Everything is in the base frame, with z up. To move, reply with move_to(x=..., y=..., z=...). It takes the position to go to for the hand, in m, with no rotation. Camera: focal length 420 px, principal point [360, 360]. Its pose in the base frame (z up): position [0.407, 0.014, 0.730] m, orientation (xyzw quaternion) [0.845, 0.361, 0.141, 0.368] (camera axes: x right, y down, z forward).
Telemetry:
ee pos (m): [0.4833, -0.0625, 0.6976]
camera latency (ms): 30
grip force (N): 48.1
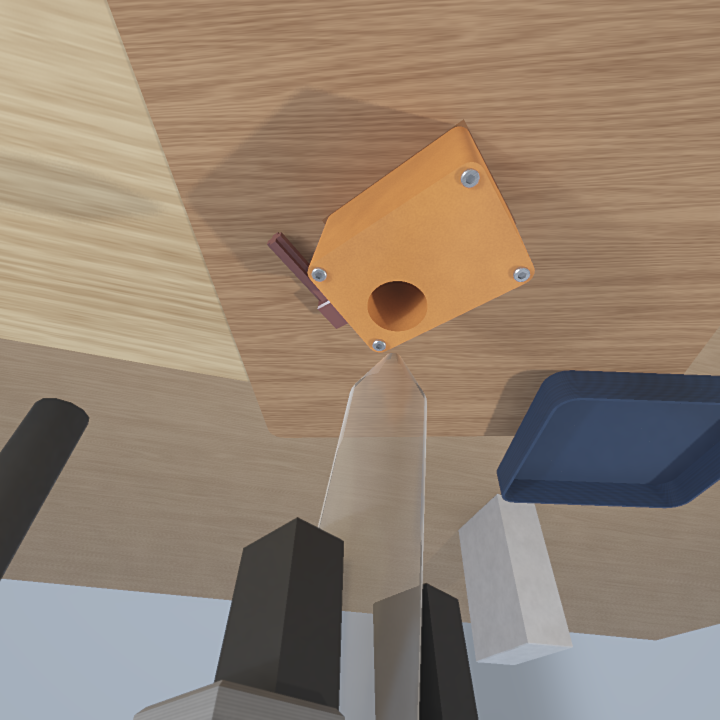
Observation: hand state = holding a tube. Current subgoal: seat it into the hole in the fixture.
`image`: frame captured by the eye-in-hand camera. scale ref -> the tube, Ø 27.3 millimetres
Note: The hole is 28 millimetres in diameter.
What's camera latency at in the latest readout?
30 ms
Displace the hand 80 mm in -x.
move_to(x=0.4033, y=-0.0625, z=0.6976)
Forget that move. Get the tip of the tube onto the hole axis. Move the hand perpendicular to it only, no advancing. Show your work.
Now at [0.4833, -0.0625, 0.6976]
Move by [0.0008, -0.0003, 0.0001]
x: 0.4833 + 0.0008 = 0.4841
y: -0.0625 - 0.0003 = -0.0628
z: 0.6976 + 0.0001 = 0.6977
=> move_to(x=0.4841, y=-0.0628, z=0.6977)
